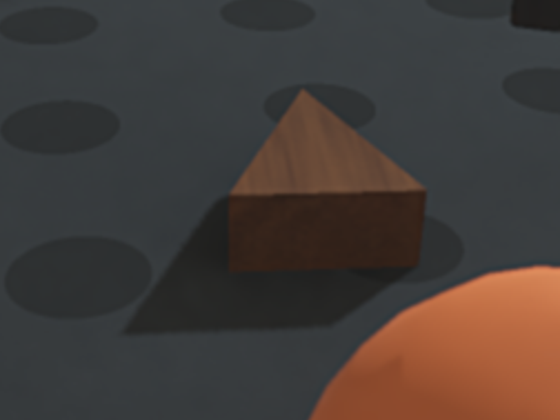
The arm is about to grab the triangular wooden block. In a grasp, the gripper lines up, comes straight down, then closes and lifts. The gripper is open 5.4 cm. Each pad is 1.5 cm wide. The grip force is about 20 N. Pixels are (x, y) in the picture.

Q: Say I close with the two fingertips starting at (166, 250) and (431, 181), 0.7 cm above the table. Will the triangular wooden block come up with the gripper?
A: Yes
